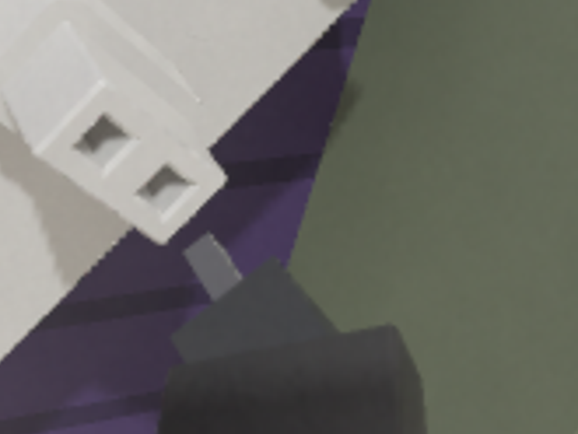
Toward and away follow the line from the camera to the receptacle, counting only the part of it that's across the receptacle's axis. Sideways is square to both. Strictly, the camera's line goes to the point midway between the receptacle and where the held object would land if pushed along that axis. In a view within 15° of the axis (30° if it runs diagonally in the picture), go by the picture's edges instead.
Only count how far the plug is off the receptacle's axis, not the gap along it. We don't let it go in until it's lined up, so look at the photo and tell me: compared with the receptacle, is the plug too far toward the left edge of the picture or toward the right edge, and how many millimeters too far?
Toward the right edge, 1.7 mm
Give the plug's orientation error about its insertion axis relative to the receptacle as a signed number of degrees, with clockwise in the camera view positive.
8°
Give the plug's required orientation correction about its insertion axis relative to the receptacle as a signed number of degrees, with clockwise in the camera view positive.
-8°
